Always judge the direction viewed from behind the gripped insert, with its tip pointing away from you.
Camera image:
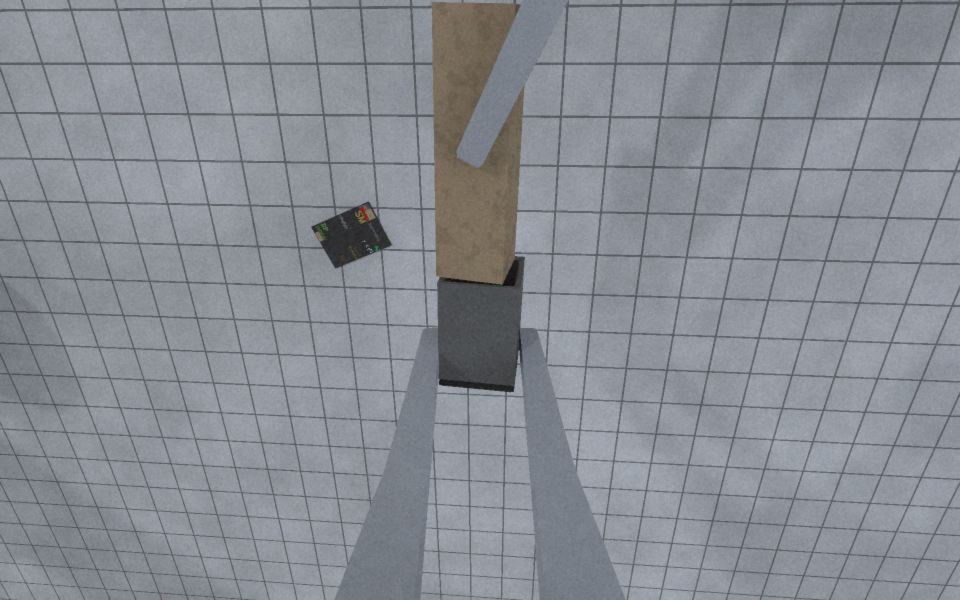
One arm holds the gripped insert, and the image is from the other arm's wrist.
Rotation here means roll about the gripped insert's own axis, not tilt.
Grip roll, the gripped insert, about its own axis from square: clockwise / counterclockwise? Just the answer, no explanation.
clockwise
